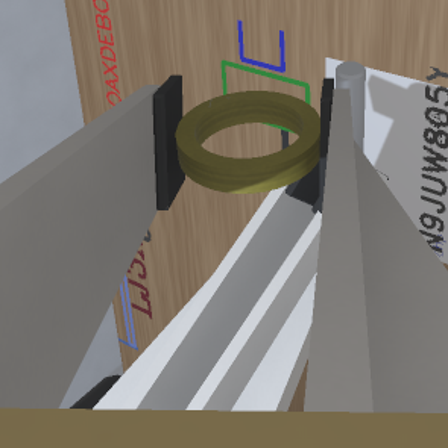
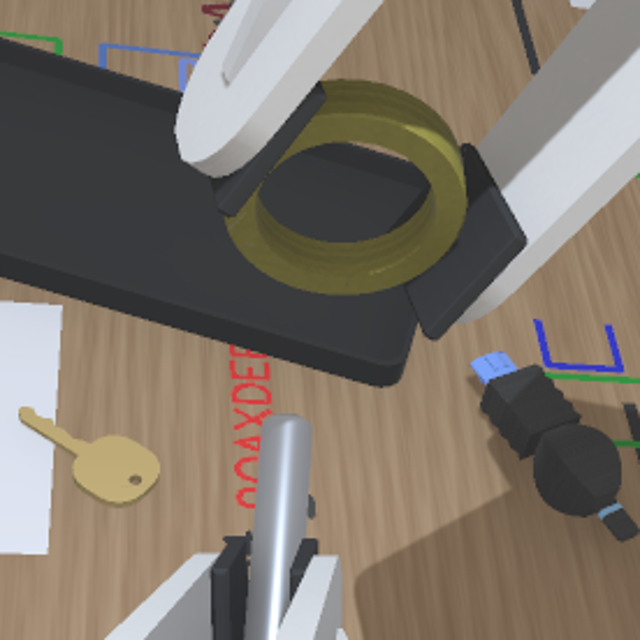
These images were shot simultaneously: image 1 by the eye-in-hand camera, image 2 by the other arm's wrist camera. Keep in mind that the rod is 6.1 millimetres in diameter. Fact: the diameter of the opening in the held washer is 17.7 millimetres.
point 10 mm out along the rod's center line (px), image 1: [351, 25]
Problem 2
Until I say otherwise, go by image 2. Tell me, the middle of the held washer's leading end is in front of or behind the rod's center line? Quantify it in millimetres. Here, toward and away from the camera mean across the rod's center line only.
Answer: in front, 33 mm
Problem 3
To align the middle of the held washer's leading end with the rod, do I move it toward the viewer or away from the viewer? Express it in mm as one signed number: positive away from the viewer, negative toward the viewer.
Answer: 33
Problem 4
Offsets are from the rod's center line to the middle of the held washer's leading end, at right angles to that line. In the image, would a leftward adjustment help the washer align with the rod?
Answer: Yes
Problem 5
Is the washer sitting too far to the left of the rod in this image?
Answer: No
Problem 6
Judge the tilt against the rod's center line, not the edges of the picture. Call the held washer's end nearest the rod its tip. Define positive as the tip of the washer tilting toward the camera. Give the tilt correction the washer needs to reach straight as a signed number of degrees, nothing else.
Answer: -4.0
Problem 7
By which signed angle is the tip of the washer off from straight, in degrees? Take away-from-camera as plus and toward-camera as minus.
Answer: -4.0°
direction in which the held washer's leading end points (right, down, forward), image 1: [0.00, 0.86, 0.50]
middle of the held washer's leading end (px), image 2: [346, 213]
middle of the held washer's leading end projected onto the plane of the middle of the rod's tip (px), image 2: [344, 240]
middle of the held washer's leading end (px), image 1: [251, 151]
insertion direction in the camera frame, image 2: [-0.02, 0.89, -0.45]
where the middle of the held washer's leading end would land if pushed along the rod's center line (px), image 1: [252, 166]
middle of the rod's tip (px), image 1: [350, 68]
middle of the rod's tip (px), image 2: [287, 424]
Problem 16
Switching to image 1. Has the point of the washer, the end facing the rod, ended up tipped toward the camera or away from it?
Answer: Toward the camera
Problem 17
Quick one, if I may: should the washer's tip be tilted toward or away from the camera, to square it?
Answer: Away
